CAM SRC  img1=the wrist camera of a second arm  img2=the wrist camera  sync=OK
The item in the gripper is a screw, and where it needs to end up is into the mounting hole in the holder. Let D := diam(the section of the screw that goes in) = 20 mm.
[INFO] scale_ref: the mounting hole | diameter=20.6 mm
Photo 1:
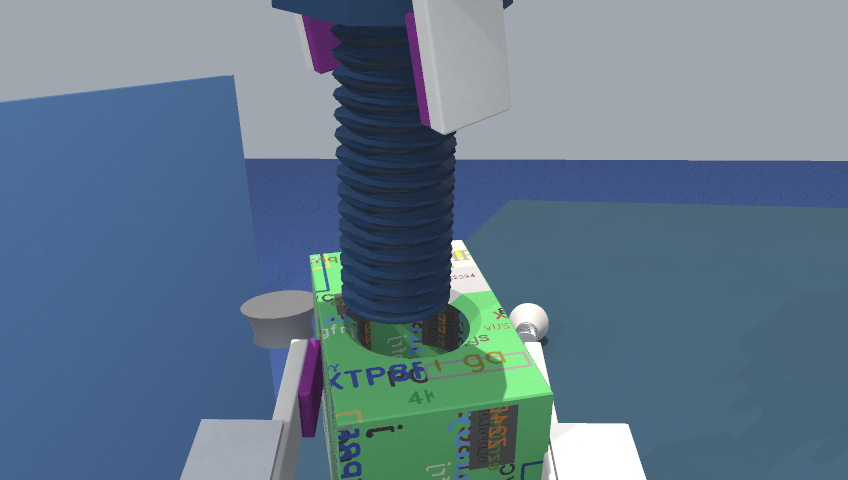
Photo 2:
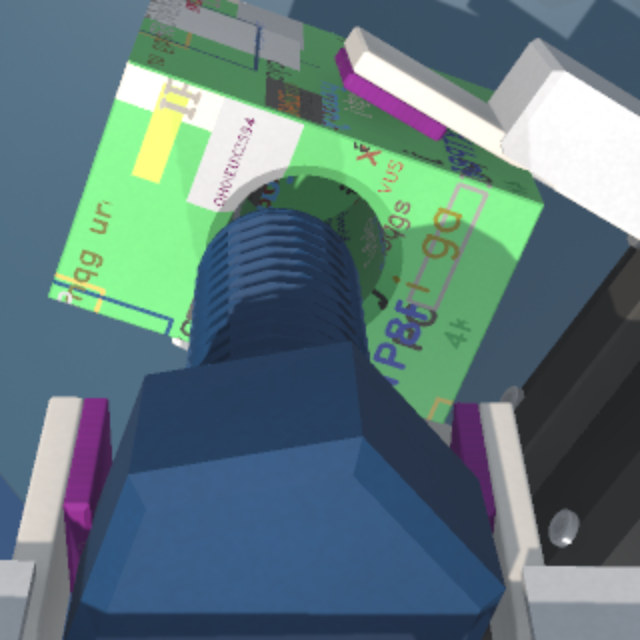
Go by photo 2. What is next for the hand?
Shift the screw 3.3 mm to the right and 1.4 mm nearer to the camera. Then push it straight in.
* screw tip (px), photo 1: (396, 296)
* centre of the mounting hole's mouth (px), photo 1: (412, 317)
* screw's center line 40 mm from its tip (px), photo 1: (396, 73)
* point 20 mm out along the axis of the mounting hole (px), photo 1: (411, 215)
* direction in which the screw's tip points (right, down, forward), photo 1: [-0.02, 0.89, 0.45]
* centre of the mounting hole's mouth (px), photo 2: (304, 258)
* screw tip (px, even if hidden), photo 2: (277, 279)
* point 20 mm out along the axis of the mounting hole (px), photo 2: (305, 332)
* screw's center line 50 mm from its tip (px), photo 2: (279, 511)
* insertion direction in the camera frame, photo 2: [-0.01, -0.35, 0.94]
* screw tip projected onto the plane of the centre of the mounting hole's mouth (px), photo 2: (277, 268)
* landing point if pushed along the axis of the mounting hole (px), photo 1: (396, 311)
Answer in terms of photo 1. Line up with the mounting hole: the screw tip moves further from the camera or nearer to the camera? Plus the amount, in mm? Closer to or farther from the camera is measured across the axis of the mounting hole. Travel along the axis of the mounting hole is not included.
nearer, 2.2 mm
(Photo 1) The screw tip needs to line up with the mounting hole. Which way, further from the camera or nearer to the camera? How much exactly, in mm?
nearer, 2.2 mm
